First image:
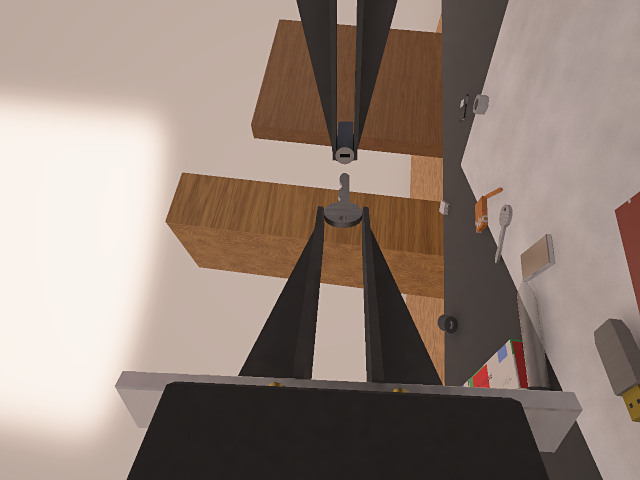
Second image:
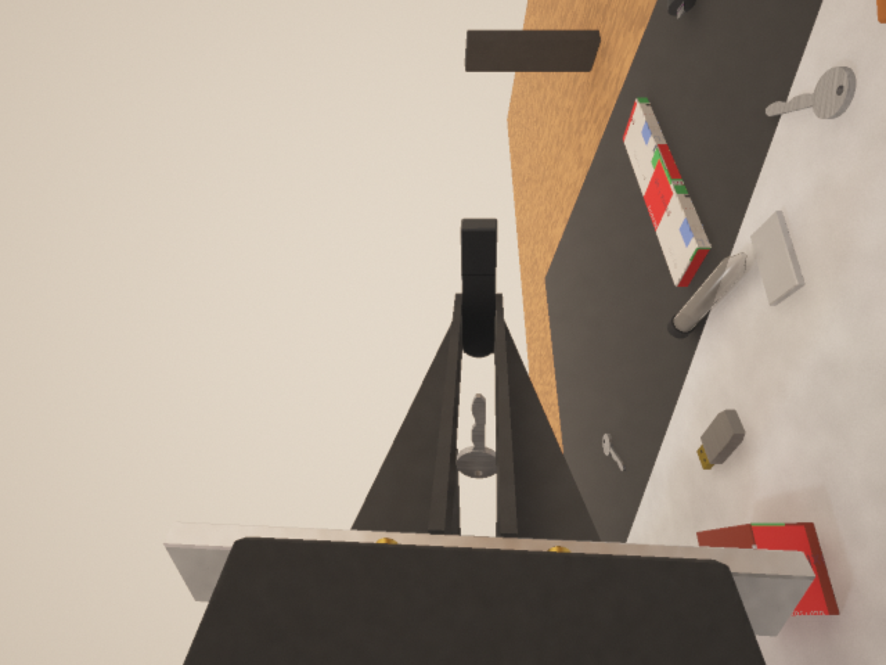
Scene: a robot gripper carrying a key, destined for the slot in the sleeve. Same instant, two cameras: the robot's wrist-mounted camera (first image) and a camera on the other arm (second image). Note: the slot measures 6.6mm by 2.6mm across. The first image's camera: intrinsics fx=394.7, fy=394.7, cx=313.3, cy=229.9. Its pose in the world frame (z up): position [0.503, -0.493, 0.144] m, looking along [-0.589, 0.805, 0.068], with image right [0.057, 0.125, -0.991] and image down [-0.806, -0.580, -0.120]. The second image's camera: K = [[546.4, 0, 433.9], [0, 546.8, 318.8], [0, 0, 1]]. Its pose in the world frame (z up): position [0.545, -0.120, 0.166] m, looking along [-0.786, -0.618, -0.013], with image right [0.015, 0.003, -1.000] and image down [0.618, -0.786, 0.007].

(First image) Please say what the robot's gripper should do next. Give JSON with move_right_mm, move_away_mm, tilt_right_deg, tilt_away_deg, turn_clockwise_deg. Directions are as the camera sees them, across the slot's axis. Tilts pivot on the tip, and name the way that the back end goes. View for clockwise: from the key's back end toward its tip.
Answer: {"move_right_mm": 0.0, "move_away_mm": 0.0, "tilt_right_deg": 0, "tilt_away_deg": 0, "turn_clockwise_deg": 0}
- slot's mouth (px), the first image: (344, 155)
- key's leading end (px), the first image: (344, 174)
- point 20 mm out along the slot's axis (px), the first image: (344, 169)
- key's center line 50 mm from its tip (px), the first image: (342, 221)
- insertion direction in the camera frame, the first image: [0.08, -0.59, 0.81]
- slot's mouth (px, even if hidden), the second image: (478, 346)
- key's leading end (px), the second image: (478, 395)
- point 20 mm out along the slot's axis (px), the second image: (478, 385)
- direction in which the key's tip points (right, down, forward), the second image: [-0.05, -0.79, -0.62]
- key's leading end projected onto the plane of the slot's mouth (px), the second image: (478, 346)
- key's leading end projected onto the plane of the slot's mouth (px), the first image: (344, 155)
